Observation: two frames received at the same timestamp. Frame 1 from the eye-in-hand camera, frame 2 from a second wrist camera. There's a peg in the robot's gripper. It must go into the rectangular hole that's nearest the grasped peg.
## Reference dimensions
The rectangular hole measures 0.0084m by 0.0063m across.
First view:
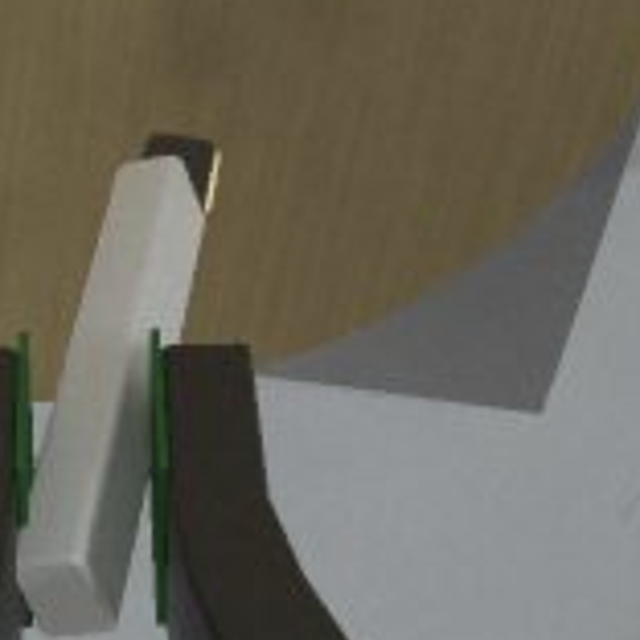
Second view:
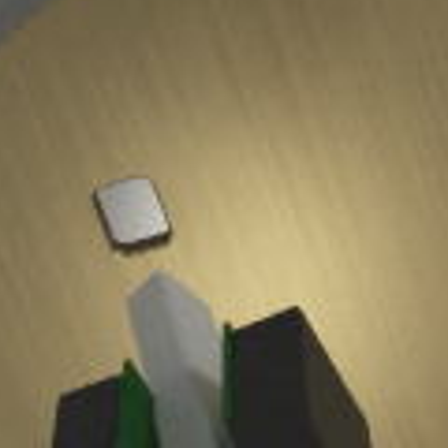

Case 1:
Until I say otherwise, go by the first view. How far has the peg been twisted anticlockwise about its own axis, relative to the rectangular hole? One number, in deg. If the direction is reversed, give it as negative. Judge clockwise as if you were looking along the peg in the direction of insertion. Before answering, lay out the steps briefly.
Across its tip, its midline runs from (131, 199) to (194, 187)
Matched to the rectangular hole, that would run from (129, 186) to (195, 199)
So it's rolled about 26° anticlockwise
Answer: +26
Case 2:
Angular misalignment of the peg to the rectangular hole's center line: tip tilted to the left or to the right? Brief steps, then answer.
Tip at (162, 193)
30 mm back along its center line: (101, 441)
If it were straight, that would be at (149, 428)
The difference has a component of 47.1 px to the left
At about 14.03 px/mm, that's 47.1 / 14.03 = 3.4 mm
Its rear end leans asin(3.4 / 30) = 7° that way, so its tip points to the right
Answer: Right
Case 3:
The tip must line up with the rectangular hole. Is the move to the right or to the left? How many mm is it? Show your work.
Tip at (162, 193), rectangular hole at (176, 177)
Gap along the axis ≈ 11.5 mm
Pushed straight in, it lands at (166, 120)
Its miss has a component of 12.3 px to the left
Scale that way ≈ 11.28 px/mm
Offset = 12.3 / 11.28 = 1.1 mm
Answer: Right, 1.1 mm
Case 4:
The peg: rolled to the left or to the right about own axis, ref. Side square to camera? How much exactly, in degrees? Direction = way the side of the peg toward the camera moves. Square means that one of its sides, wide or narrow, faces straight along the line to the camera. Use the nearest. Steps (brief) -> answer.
Across its tip, its midline runs from (131, 199) to (194, 187)
Square to the camera, that would run from (130, 185) to (195, 201)
So it's rolled about 30° to the left
Answer: Left, 30°
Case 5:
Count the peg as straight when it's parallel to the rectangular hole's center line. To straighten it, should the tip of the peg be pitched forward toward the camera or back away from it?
The tip should be pitched back away from the camera.
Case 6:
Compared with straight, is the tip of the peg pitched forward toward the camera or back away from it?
The tip is pitched forward toward the camera.
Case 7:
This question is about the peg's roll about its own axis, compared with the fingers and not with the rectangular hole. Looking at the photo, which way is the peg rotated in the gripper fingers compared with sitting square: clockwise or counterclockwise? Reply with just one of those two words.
counterclockwise
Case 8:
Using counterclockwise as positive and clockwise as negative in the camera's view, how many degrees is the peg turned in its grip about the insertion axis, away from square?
+19°
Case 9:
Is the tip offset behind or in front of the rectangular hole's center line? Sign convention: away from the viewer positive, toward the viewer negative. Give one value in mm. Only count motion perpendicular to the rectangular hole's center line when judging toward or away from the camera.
-6.0
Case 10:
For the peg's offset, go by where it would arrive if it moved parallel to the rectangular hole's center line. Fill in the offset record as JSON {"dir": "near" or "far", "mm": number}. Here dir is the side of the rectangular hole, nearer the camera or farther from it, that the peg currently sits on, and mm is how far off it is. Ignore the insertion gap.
{"dir": "near", "mm": 6.0}
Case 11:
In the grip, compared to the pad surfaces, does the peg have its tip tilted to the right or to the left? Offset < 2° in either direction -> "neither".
Right
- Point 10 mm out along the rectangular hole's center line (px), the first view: (173, 241)
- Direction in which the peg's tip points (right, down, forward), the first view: [0.17, -0.70, 0.70]
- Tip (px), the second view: (168, 306)
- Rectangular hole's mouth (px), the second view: (132, 217)
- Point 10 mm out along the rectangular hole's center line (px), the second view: (133, 257)
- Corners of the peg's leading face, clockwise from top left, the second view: (121, 301), (160, 264), (214, 310), (176, 346)
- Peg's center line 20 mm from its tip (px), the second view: (192, 385)
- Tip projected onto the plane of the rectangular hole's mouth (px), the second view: (165, 257)
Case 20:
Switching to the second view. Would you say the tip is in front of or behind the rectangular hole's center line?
Behind
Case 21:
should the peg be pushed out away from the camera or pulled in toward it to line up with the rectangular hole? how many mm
pulled in toward the camera, 5.1 mm
